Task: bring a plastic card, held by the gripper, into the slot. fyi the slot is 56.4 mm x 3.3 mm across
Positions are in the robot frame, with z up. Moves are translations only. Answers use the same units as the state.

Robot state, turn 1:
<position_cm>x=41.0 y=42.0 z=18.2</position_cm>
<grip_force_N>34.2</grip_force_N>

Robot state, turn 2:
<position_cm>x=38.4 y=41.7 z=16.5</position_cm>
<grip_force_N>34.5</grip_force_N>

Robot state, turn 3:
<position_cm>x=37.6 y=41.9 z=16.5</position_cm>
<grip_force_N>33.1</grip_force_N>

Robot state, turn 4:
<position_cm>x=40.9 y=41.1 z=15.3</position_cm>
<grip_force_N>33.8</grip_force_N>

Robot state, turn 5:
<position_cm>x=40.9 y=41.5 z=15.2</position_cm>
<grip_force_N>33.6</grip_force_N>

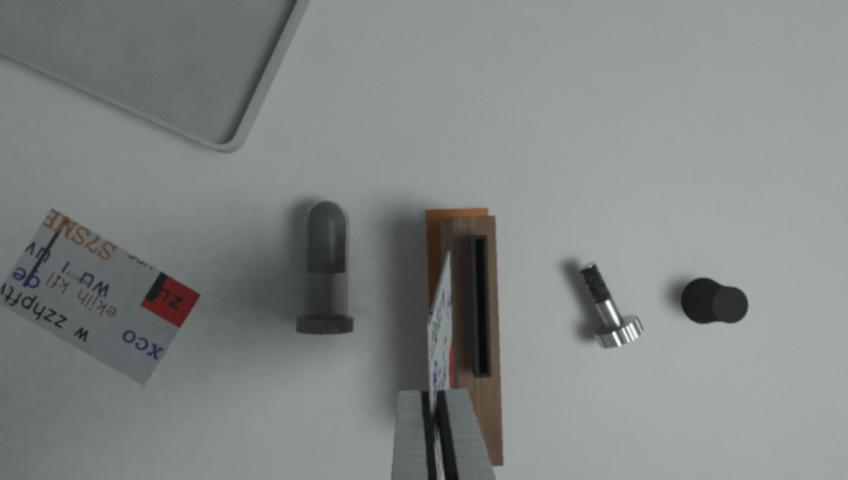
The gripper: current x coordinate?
40.9

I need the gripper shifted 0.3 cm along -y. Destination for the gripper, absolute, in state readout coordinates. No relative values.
x=40.9 y=41.2 z=15.2
